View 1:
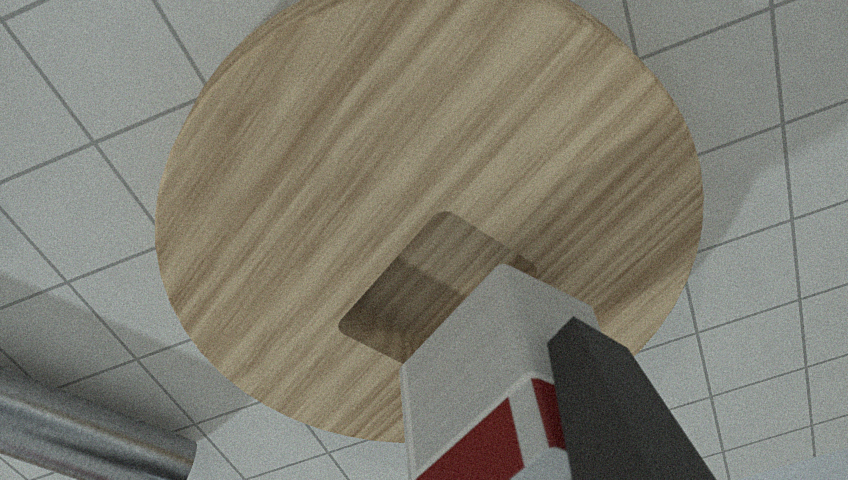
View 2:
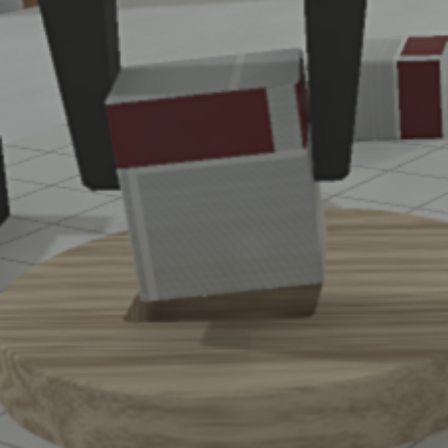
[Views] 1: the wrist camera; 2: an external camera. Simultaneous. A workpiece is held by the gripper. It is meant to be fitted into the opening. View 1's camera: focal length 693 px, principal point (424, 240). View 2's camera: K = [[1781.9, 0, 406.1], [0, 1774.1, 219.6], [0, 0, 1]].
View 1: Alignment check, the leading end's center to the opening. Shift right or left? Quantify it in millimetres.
9.9 mm left
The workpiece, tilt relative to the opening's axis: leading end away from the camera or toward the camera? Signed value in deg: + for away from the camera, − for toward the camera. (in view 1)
-5
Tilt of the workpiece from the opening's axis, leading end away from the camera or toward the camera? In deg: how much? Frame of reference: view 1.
5 deg toward
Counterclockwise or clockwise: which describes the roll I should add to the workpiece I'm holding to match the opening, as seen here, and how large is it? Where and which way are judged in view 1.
Clockwise, 3°.
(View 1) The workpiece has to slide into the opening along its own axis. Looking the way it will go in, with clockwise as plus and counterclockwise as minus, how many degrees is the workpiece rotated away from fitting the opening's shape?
-3°
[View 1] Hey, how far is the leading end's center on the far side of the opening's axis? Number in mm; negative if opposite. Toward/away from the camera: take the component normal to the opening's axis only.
+4.9
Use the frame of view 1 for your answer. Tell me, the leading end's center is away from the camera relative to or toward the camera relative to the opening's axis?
away
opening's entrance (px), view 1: (436, 299)
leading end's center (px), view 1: (493, 340)
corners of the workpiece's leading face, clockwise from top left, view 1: (500, 261), (595, 307), (487, 405), (396, 371)
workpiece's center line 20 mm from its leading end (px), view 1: (512, 424)
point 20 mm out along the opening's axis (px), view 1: (445, 369)
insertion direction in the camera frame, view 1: [-0.07, -0.56, 0.82]
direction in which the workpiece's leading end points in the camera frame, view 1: [-0.09, -0.63, 0.77]
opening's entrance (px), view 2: (226, 296)
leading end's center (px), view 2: (236, 267)
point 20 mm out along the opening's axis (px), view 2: (219, 199)
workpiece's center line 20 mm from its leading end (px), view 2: (221, 169)
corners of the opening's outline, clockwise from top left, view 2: (146, 276), (326, 272), (313, 318), (120, 323)
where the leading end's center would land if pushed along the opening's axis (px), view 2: (240, 314)
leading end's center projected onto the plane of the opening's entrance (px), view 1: (486, 308)
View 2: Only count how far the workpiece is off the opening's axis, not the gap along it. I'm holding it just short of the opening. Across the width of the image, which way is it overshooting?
To the right.
